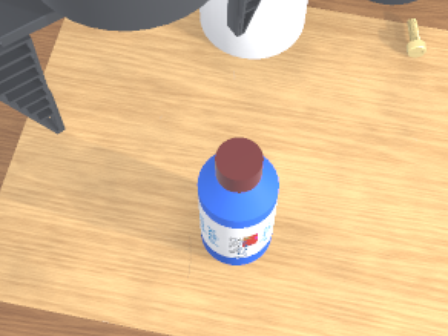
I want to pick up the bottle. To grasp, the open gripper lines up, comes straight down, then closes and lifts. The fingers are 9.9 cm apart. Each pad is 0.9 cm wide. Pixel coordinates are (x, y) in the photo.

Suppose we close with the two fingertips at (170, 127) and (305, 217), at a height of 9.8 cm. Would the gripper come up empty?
No.
